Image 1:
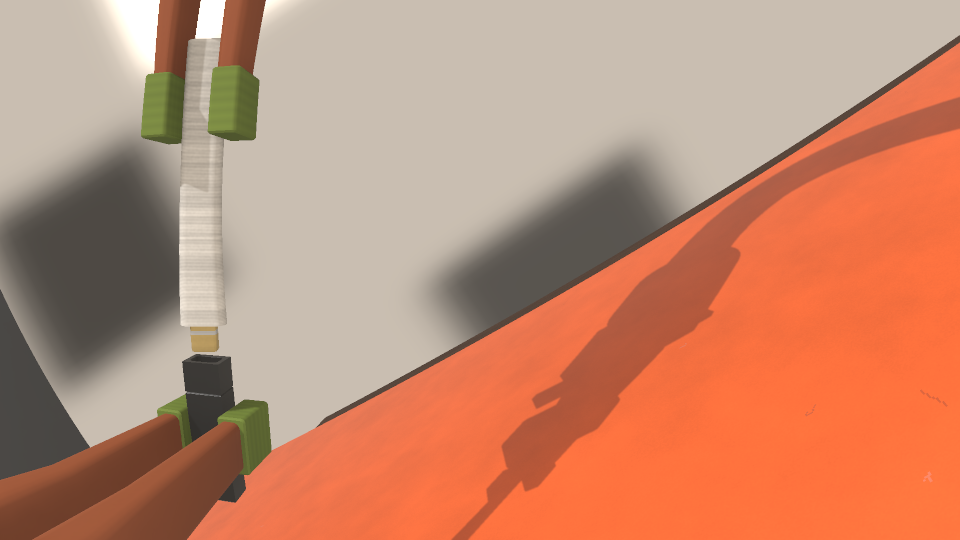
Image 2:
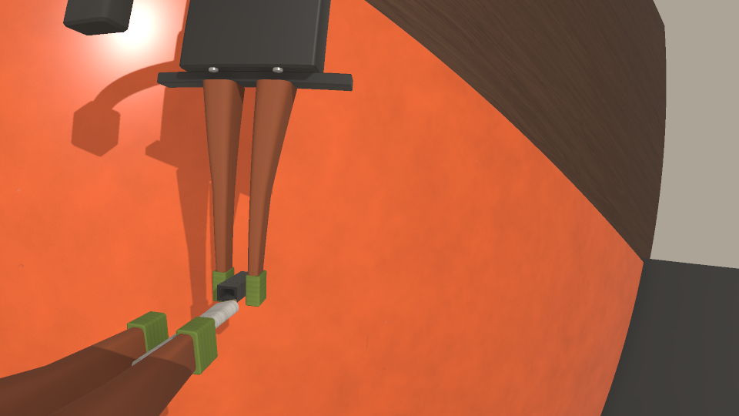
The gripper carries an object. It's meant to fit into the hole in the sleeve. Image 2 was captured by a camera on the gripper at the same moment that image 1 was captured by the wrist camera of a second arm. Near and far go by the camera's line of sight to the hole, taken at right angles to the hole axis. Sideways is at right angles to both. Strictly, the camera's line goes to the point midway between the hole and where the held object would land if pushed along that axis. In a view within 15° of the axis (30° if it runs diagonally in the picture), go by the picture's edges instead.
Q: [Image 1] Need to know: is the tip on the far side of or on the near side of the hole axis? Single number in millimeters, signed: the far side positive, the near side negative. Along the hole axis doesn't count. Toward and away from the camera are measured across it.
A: +5

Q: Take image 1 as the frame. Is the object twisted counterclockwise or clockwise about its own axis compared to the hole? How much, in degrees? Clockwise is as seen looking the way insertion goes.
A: 15.8° counterclockwise

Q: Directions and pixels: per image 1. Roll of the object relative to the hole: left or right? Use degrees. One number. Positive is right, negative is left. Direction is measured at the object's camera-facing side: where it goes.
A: +15.8

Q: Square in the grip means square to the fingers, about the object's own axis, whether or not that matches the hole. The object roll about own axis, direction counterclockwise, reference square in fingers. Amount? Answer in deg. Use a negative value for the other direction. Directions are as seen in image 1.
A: +13.7

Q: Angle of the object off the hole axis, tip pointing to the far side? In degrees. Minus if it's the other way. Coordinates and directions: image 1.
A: 0.0
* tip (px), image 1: (205, 349)
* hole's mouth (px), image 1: (206, 359)
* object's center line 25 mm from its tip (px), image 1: (200, 254)
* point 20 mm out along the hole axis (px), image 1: (201, 280)
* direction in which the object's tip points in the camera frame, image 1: [-0.02, 1.00, 0.09]
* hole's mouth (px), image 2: (226, 293)
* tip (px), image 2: (231, 304)
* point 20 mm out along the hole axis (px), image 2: (211, 304)
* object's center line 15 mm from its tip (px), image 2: (220, 312)
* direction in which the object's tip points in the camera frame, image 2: [0.00, -0.01, 1.00]
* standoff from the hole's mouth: 1 mm
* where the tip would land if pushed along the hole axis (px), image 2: (231, 303)
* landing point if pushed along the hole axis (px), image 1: (206, 353)

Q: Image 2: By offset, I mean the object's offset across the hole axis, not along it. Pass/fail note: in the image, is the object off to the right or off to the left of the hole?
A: Off to the right

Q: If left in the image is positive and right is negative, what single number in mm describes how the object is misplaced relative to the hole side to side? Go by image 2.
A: -2 mm
